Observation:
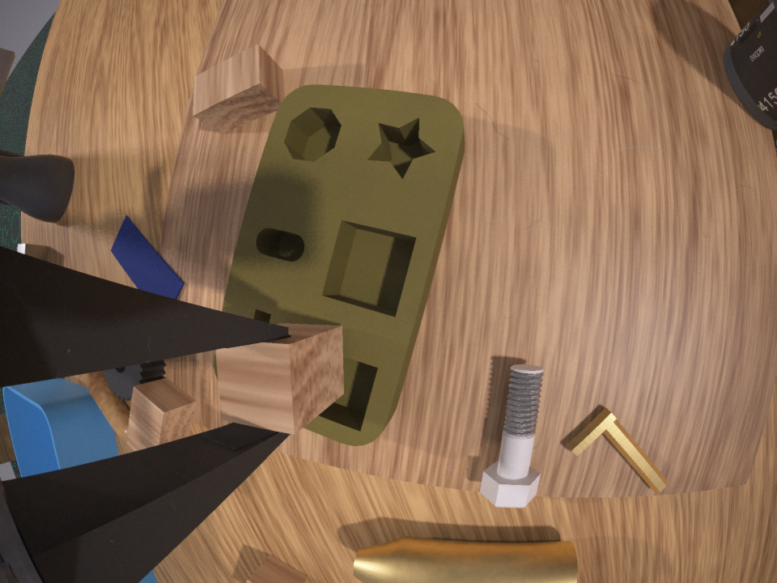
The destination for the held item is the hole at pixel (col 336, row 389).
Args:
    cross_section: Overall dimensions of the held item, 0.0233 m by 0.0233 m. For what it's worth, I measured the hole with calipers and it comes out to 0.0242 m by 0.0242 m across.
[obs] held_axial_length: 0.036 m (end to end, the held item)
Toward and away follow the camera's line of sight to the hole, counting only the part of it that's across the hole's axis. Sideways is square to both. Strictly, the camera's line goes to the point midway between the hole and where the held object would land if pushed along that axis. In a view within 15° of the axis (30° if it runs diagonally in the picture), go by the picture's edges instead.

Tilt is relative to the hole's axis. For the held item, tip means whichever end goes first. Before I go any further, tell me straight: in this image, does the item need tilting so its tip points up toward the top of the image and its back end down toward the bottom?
No
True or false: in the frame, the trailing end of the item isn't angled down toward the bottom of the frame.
False
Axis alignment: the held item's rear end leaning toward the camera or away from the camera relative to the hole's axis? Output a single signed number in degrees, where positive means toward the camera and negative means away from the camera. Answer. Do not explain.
-2
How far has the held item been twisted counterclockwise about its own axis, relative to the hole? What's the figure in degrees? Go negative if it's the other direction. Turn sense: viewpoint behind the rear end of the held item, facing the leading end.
15
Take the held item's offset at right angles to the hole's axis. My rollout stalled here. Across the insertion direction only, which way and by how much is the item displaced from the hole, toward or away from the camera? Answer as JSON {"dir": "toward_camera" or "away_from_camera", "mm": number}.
{"dir": "away_from_camera", "mm": 2}
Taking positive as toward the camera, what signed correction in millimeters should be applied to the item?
+2 mm
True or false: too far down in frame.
False
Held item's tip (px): [311, 358]
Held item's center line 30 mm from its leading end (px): [264, 380]
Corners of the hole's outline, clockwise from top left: [312, 345], [378, 367], [360, 431], [298, 407]
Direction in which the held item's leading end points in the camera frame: [0.25, -0.03, 0.97]
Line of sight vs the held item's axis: 28°
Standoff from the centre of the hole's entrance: 2 mm
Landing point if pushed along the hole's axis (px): [313, 357]
